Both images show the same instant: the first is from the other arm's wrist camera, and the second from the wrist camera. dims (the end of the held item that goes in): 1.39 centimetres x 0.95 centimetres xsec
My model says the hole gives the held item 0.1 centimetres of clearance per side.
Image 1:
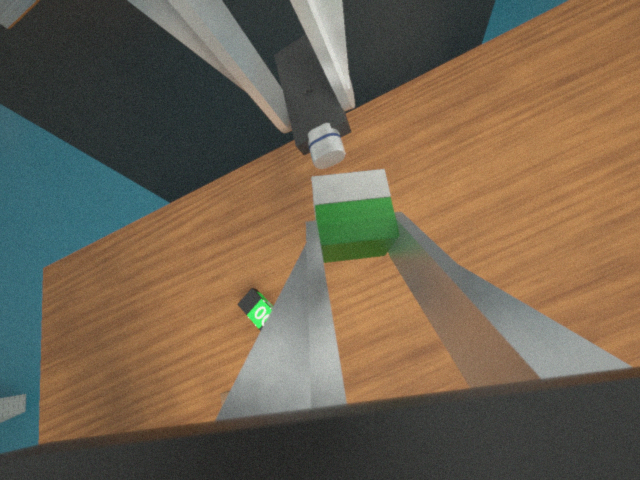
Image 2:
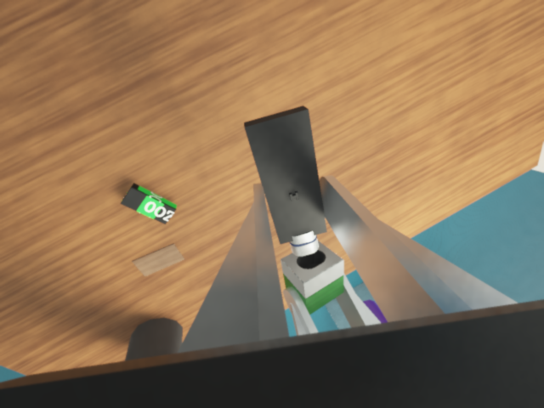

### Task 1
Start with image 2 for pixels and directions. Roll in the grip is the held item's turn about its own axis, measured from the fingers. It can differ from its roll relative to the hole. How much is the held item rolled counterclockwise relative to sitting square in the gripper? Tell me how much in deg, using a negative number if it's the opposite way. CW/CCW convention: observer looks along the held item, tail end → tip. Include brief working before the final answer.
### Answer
Across its tip, its midline runs from (292,251) to (317,245)
Square in the fingers, that would run from (292,251) to (317,245)
So it's rolled about 0°
So: 0
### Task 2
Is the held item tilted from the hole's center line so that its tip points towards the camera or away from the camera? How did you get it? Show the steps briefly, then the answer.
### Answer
If it were straight, the held item would be seen about 49° from end-on
It's seen about 46° from end-on
Its tail end leans 49 - 46 = 3° towards the camera, so its tip points away from the camera
So: away
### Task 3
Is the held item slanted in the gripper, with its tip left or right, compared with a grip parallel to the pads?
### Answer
right
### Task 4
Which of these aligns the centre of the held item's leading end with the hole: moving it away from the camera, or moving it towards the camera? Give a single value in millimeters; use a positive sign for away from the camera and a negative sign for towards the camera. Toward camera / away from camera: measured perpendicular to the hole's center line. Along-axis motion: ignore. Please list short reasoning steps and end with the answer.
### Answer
Image 2: tip at (305,248), hole at (311,258)
Image 1: tip at (329,159), hole at (345,188)
Let g be the gap along the axis, d the offset away from image 2's camera, and s the offset to the right in image 2
s ≈ -2.6 mm
In image 2 it looks 5.2 mm out along the axis: 0.72 g + 0.69 d + 0.01 s = 5.2
In image 1 it looks 12.4 mm out along the axis: 0.87 g - 0.46 d + 0.21 s = 12.4
Solving: g = 12.2 mm, d = -5.1 mm
So: 5.1
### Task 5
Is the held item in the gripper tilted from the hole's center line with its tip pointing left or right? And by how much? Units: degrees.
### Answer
5° right
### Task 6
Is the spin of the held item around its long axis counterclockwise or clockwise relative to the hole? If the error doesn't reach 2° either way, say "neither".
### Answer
clockwise
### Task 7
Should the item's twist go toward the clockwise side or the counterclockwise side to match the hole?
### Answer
counterclockwise
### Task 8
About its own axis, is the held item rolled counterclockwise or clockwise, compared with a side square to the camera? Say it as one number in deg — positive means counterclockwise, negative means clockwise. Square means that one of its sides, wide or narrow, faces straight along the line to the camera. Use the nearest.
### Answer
4
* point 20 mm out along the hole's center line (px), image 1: (338,147)
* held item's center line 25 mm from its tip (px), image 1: (316,113)
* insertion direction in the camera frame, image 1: [0.11, 0.93, -0.35]
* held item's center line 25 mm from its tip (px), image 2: (296,209)
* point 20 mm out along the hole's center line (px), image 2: (308,229)
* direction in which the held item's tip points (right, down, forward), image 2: [0.24, 0.81, 0.53]
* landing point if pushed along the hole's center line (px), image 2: (307,266)
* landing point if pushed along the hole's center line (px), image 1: (333,185)
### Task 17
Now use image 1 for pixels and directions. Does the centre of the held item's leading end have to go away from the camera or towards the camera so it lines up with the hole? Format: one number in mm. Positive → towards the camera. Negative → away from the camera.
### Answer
-3.5
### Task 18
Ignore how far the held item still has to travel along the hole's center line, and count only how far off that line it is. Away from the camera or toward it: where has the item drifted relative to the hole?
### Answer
Toward it
